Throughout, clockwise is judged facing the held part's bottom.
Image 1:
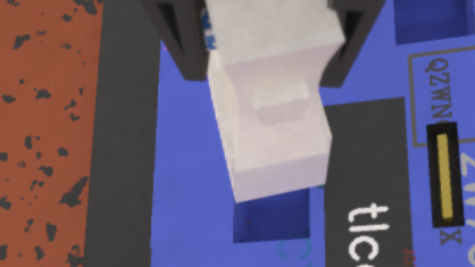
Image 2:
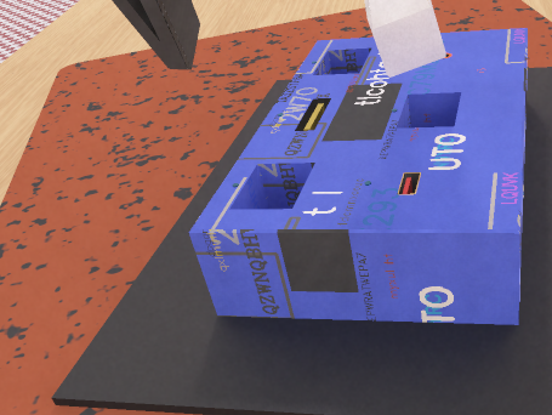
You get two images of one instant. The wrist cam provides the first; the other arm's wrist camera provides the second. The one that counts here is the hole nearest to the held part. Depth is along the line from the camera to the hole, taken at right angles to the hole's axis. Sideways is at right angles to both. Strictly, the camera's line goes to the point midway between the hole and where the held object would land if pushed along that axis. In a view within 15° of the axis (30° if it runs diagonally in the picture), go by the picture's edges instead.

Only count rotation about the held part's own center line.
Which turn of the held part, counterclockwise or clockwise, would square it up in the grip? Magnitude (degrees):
Counterclockwise, 17°
